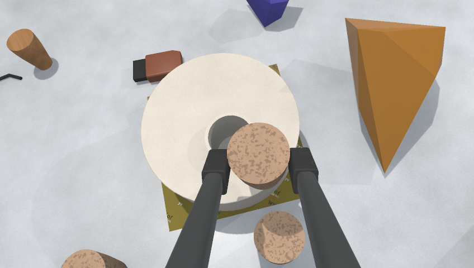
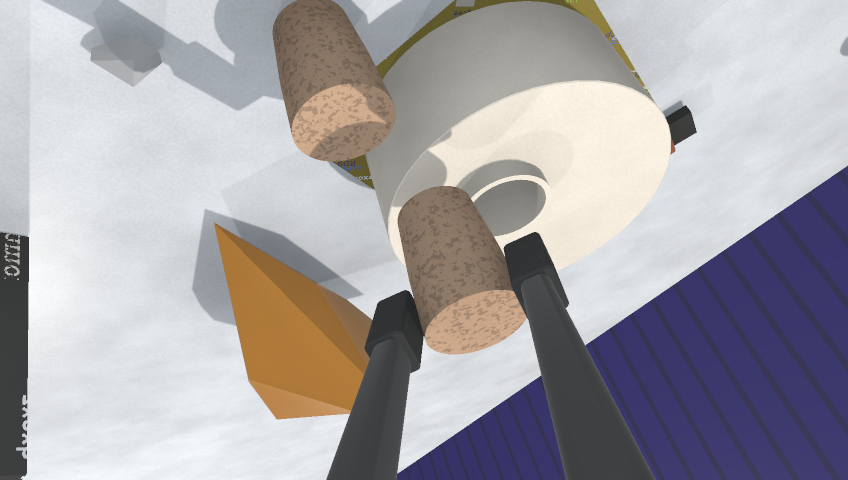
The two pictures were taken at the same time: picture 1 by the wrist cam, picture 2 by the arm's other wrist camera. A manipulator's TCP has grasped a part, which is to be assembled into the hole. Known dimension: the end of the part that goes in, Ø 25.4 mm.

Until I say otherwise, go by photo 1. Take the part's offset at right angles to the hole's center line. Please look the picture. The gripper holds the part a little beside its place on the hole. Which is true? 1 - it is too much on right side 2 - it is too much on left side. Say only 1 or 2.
1

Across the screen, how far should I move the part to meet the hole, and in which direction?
12.8 mm to the left

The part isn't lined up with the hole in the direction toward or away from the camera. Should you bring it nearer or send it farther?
Farther

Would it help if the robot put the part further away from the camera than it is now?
Yes

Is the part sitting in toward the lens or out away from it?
in

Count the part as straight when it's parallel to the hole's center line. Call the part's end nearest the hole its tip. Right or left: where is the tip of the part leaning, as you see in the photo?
right
